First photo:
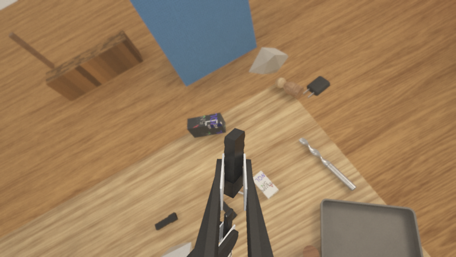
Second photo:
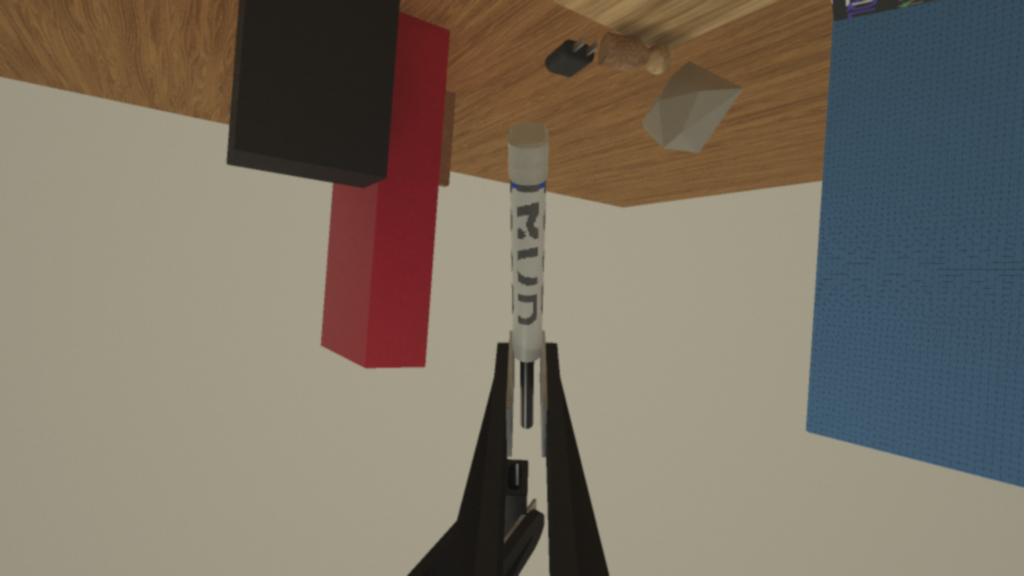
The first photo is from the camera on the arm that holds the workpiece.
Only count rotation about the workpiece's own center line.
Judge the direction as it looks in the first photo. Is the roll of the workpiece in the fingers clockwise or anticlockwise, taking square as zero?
clockwise

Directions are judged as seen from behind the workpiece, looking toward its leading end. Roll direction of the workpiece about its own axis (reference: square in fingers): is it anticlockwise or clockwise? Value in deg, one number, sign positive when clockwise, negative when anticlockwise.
+30

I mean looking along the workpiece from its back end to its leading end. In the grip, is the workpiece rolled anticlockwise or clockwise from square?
clockwise
